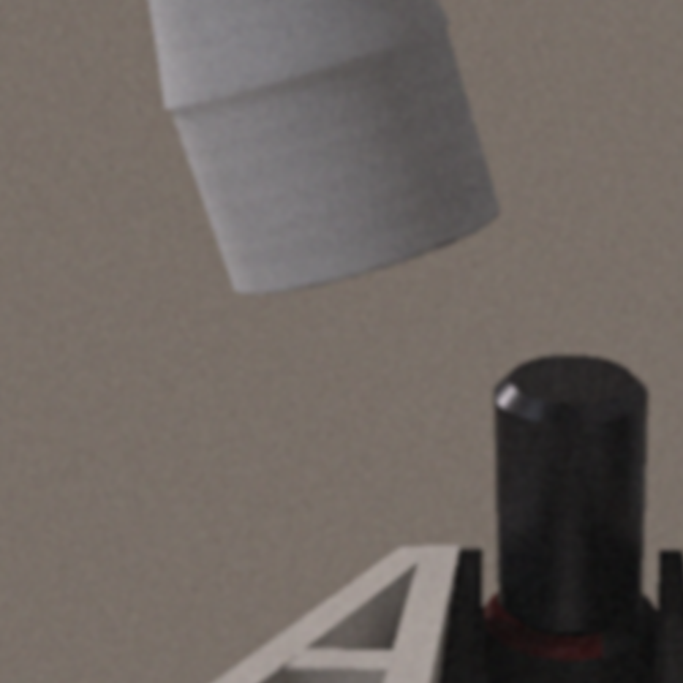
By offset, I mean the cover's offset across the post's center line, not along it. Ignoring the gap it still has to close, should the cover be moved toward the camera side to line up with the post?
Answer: No
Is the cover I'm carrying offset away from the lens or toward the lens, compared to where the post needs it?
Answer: It's offset toward the lens.
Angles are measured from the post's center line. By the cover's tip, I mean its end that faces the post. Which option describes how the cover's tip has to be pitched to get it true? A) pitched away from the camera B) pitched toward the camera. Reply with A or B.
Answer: A
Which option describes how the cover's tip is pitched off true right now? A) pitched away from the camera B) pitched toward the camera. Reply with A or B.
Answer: B
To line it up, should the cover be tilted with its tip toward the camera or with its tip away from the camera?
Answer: Tilt it 10° with its tip away from the camera.
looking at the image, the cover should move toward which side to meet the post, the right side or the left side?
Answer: the right side
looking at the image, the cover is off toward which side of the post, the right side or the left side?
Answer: the left side
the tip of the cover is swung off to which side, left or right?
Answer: right
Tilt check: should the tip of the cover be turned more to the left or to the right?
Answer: left
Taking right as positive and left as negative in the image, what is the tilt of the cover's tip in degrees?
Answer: 16°
